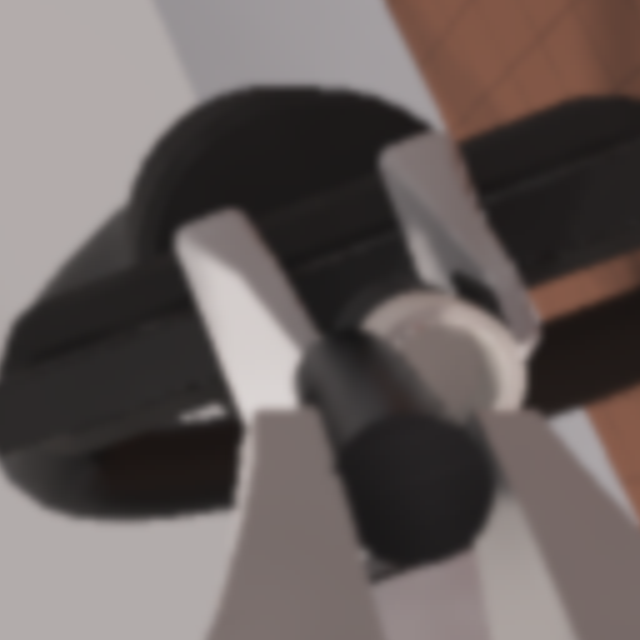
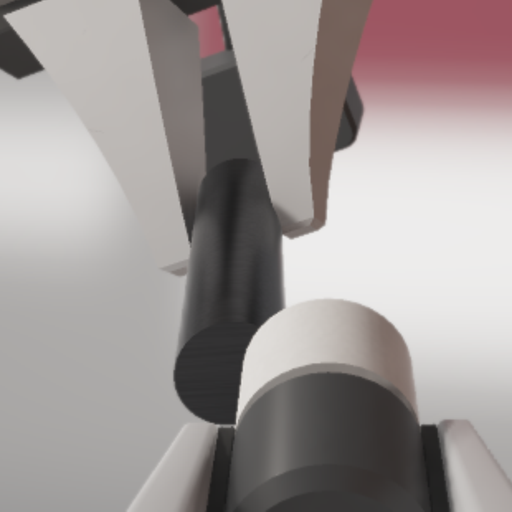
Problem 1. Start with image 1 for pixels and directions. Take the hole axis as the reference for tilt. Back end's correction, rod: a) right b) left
a
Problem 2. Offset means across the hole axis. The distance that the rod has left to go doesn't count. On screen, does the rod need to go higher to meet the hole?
No
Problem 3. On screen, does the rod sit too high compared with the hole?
Yes
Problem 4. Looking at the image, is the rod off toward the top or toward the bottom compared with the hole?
It's off toward the top of the image.
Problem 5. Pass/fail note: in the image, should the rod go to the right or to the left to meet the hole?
To the right
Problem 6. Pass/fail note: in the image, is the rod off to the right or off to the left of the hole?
Off to the left
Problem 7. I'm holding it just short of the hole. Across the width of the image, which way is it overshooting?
To the left.
